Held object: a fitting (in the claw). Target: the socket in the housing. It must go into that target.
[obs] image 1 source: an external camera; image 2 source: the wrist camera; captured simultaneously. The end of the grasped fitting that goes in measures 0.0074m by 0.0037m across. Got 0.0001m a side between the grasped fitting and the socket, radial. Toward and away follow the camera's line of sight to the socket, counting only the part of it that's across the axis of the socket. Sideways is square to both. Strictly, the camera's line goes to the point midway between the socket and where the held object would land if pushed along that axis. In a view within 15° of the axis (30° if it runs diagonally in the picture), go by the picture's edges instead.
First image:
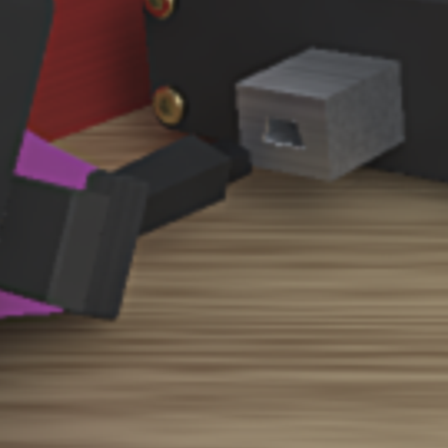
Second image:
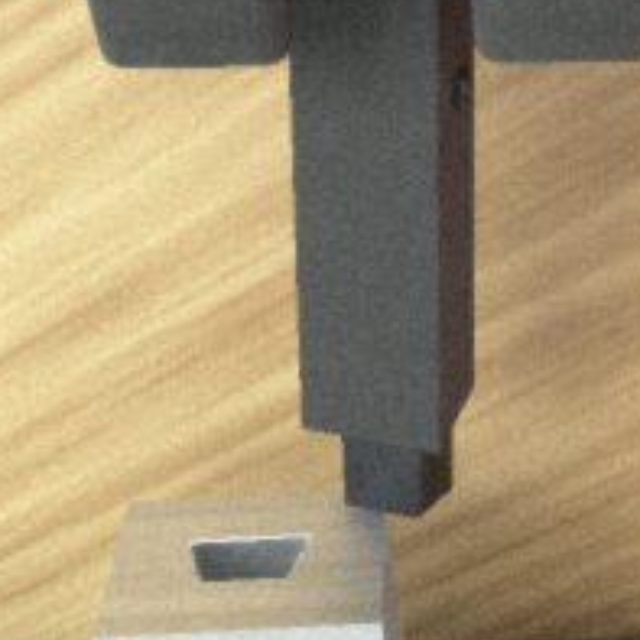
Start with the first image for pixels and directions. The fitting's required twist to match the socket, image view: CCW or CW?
CCW

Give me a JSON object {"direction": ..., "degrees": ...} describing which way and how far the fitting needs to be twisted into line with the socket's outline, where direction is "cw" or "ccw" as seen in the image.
{"direction": "ccw", "degrees": 17}

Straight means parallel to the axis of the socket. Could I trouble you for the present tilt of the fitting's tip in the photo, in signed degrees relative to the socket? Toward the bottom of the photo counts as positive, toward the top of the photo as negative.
+2°

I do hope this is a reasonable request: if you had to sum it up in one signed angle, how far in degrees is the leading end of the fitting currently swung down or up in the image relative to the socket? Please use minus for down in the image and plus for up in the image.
-2°

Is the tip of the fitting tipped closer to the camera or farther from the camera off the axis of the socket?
closer

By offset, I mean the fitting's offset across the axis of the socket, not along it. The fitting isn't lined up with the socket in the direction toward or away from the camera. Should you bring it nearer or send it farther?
Nearer
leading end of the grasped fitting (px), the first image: [237, 153]
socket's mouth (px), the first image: [282, 132]
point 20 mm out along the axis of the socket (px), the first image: [203, 173]
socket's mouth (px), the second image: [246, 558]
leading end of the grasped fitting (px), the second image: [390, 496]
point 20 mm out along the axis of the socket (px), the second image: [192, 279]
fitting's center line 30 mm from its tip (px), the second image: [383, 47]
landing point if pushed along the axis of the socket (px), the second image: [391, 503]
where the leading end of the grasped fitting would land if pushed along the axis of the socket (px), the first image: [239, 152]

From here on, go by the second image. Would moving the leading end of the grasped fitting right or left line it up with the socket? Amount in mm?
left, 9.8 mm
